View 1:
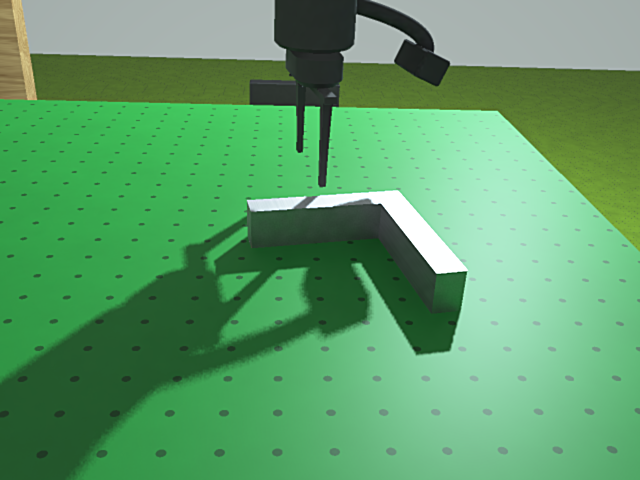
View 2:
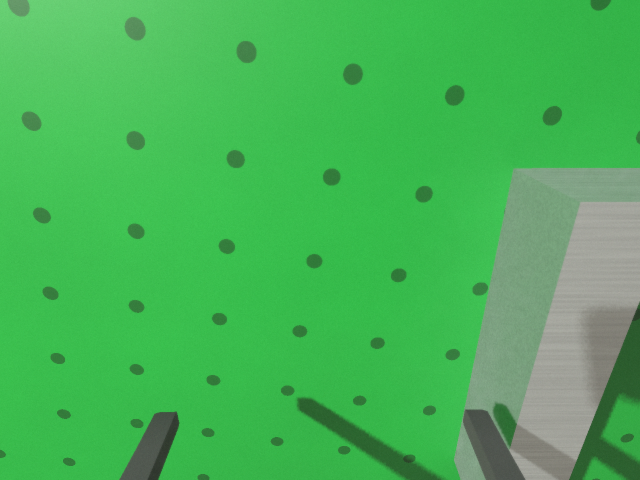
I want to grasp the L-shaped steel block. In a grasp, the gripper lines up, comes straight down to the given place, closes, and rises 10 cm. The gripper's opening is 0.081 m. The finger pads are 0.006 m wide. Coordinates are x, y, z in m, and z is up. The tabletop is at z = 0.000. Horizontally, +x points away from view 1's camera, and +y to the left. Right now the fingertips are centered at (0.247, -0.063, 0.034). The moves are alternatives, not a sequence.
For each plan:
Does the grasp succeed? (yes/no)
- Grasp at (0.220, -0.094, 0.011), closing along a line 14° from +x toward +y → no
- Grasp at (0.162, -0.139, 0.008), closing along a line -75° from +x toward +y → yes
